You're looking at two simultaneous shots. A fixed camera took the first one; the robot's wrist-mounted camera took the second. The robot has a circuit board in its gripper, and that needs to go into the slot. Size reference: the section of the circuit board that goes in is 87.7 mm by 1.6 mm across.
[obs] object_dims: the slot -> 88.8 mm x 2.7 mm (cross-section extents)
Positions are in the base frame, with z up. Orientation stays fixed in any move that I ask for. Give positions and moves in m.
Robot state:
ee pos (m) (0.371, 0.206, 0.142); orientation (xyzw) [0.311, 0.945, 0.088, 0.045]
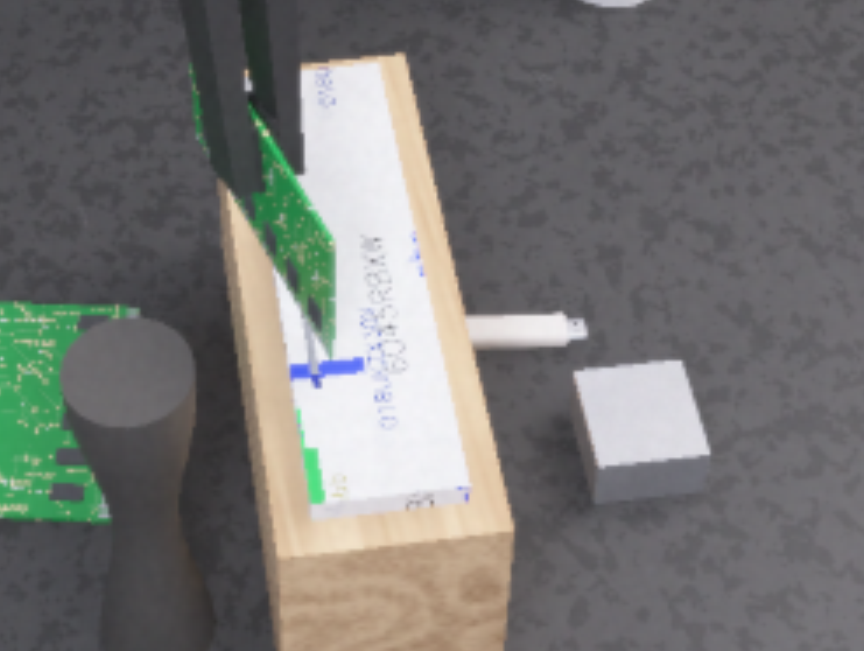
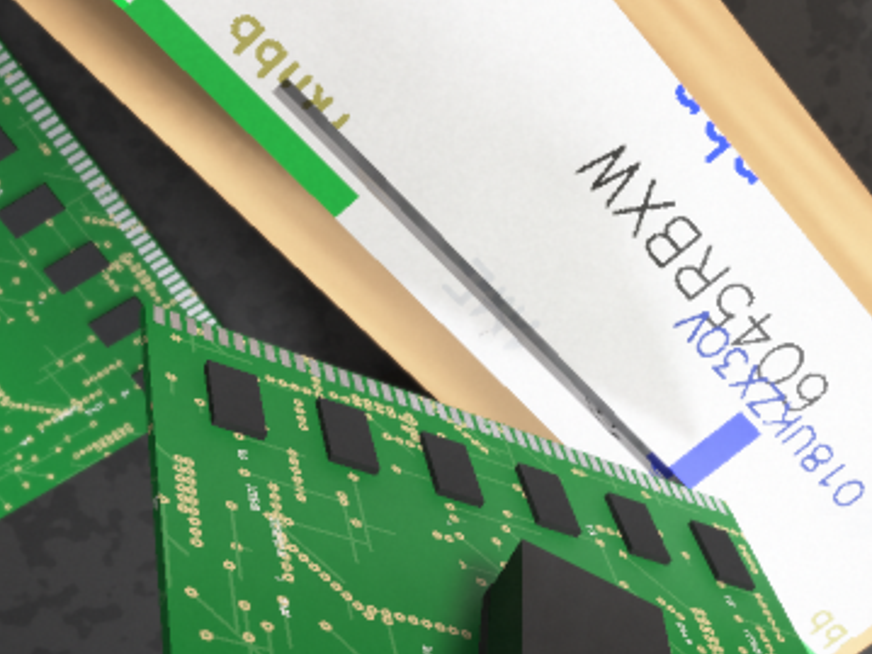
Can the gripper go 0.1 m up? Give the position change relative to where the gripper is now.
(0.000, 0.000, 0.100)
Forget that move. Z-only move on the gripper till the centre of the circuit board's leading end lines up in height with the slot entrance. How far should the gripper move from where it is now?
(0.000, 0.000, -0.014)
